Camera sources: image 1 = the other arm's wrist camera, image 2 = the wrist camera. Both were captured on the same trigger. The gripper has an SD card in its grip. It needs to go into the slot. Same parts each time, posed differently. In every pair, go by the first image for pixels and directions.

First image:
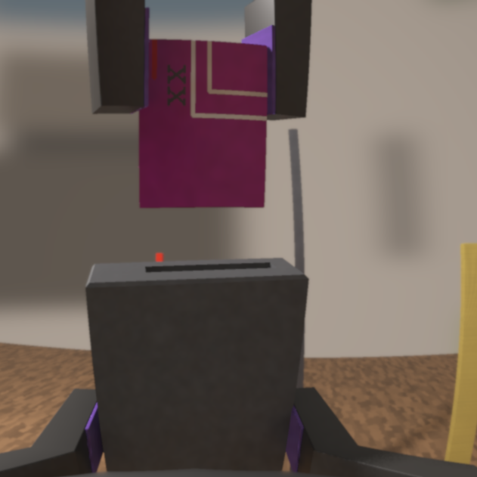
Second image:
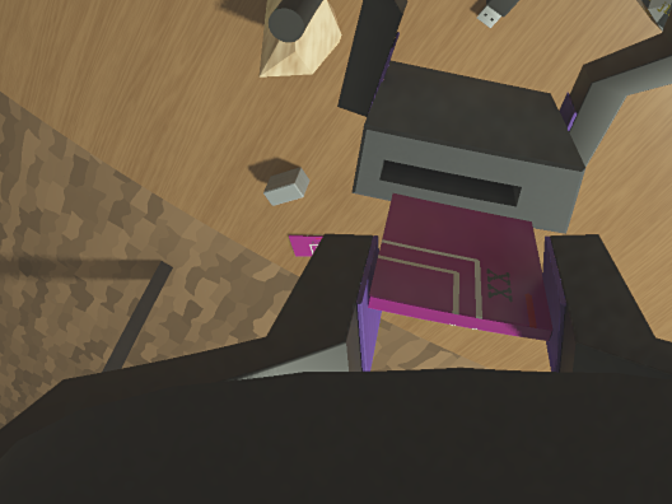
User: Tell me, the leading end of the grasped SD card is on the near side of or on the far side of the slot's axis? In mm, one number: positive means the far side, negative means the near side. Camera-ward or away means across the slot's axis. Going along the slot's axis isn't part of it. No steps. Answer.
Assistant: -0.6

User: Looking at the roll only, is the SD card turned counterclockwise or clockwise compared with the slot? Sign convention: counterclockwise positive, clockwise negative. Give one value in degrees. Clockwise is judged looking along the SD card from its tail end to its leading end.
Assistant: -1

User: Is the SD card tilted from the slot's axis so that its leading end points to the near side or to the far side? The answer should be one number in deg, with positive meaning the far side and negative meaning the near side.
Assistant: 0

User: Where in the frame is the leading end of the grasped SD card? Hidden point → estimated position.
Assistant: (202, 207)

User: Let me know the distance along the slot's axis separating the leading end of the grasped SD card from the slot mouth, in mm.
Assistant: 12.1 mm

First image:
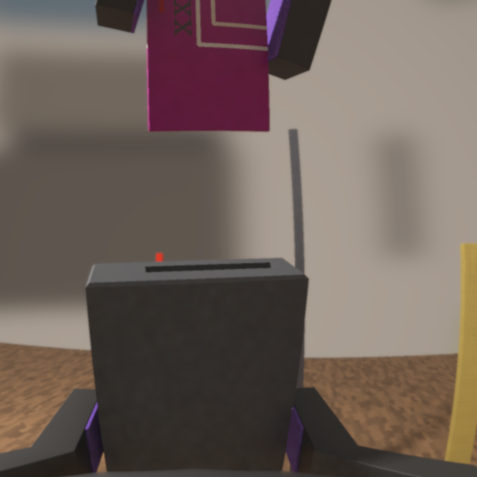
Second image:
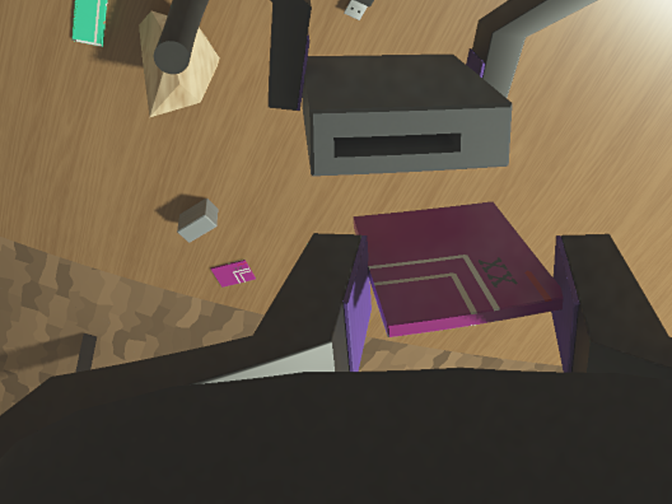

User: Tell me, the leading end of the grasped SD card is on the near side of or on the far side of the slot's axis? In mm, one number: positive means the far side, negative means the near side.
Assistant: 3.1

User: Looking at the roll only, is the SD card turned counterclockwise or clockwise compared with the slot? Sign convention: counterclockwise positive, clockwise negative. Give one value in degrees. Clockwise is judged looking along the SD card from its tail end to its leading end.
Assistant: 2

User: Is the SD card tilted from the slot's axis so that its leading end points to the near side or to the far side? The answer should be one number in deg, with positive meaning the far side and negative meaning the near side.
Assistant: 0

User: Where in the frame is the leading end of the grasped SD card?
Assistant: (210, 130)

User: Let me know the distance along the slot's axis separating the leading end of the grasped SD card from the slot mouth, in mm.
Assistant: 26.8 mm

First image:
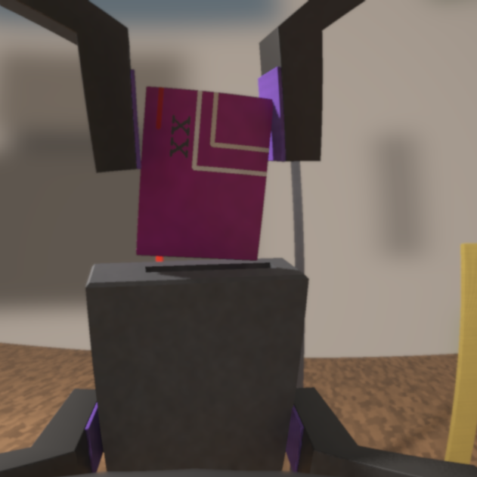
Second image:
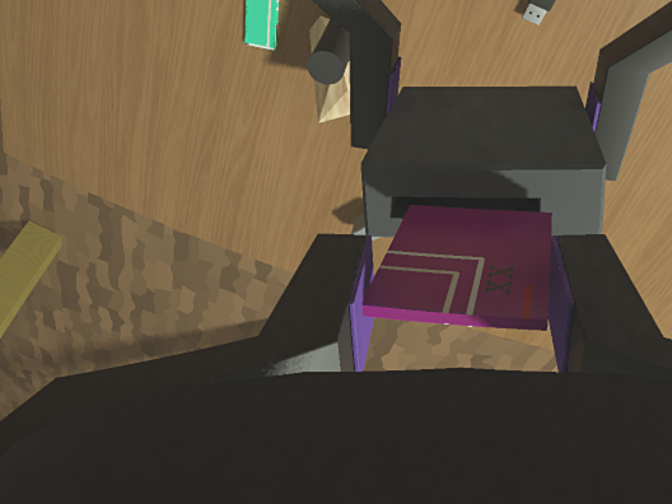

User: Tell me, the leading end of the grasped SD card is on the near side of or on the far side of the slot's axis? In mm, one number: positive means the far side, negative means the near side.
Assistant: -0.5

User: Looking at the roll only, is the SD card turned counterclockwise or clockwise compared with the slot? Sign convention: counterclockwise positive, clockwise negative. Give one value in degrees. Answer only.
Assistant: -1

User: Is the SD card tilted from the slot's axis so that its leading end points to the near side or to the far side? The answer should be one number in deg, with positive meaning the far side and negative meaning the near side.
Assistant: 0

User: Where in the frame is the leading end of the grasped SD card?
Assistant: (197, 257)

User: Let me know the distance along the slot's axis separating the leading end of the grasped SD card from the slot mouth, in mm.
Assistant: 2.2 mm
